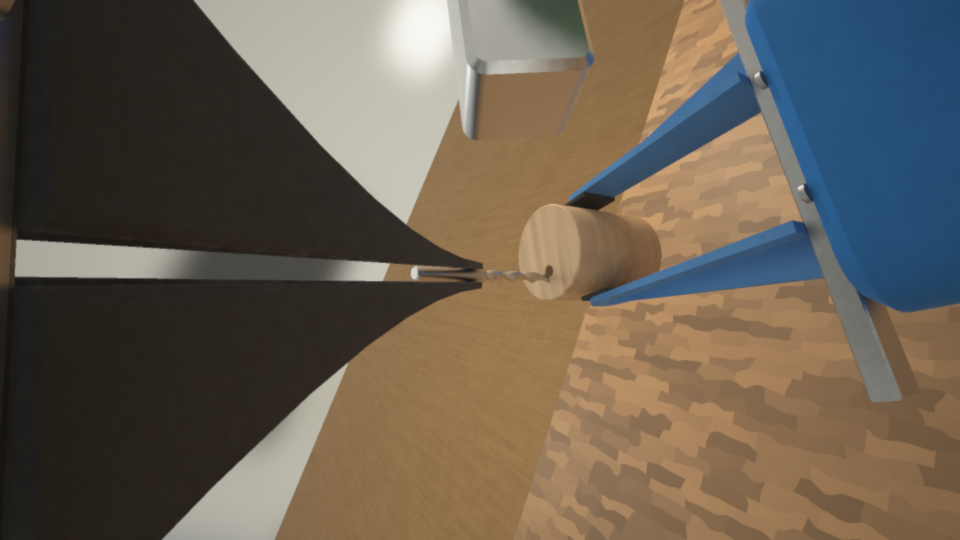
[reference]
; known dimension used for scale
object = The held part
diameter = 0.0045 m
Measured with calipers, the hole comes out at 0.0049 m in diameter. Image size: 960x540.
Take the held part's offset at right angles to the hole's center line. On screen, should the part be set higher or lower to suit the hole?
higher
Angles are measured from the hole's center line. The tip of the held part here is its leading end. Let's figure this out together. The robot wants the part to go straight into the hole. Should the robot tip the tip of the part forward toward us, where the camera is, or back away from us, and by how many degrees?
Forward toward us, 13 degrees.
